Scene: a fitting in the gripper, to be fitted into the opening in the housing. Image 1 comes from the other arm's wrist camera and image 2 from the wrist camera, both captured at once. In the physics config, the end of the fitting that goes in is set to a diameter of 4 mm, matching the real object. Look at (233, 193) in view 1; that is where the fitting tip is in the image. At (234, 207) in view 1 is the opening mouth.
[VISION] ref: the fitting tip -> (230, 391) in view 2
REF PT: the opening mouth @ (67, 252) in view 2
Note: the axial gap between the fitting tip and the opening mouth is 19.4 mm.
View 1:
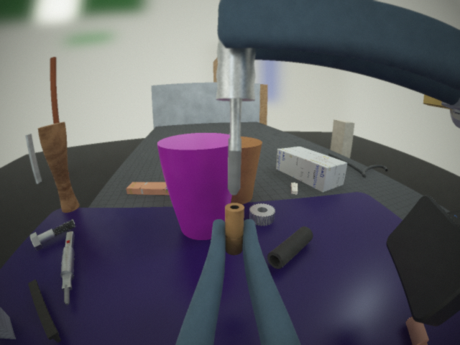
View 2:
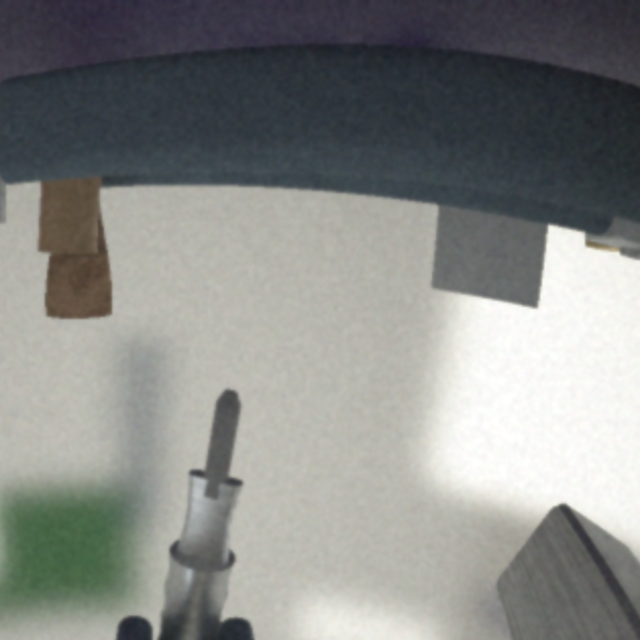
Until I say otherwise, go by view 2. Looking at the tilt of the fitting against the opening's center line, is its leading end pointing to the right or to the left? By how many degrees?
3° right

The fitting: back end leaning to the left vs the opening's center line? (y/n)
Yes

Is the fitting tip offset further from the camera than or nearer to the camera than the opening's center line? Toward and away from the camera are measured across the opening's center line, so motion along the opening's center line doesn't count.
Nearer

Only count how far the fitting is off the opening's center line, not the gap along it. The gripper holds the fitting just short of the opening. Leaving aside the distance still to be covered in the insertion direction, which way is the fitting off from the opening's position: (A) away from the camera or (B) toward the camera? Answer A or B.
B
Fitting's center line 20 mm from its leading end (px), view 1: (235, 131)
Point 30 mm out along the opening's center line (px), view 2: (62, 428)
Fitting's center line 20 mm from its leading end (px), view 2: (211, 506)
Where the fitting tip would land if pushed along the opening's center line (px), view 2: (244, 266)
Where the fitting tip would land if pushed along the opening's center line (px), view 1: (233, 242)

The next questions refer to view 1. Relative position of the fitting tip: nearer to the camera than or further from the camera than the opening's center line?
Nearer

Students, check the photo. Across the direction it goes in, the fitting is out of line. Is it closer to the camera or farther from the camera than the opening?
Closer
